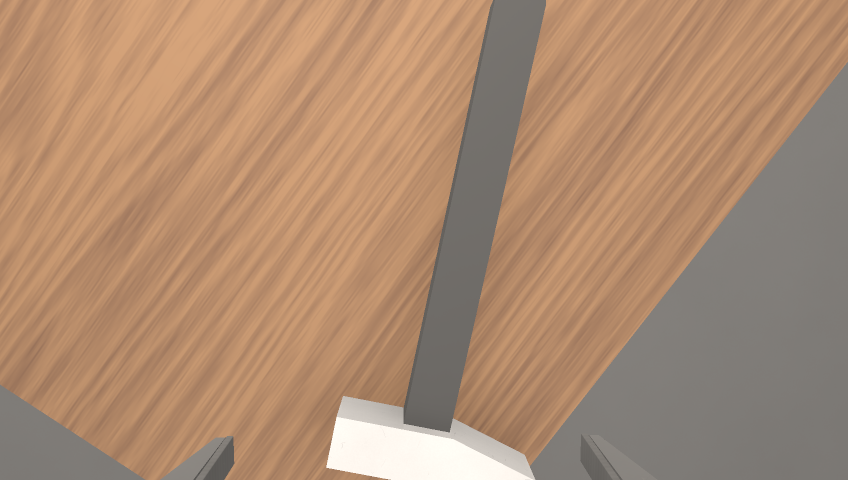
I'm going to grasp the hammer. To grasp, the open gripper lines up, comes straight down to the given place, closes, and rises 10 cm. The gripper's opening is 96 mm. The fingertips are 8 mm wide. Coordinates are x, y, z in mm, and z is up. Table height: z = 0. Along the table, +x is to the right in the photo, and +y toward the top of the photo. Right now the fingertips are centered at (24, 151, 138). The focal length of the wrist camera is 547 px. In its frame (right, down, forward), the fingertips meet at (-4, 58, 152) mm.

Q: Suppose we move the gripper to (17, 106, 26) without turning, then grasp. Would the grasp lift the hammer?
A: No.

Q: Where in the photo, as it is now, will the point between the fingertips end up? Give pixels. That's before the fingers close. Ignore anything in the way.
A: (394, 425)

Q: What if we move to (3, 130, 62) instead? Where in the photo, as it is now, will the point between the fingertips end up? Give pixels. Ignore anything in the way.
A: (359, 408)

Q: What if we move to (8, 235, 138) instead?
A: (349, 138)
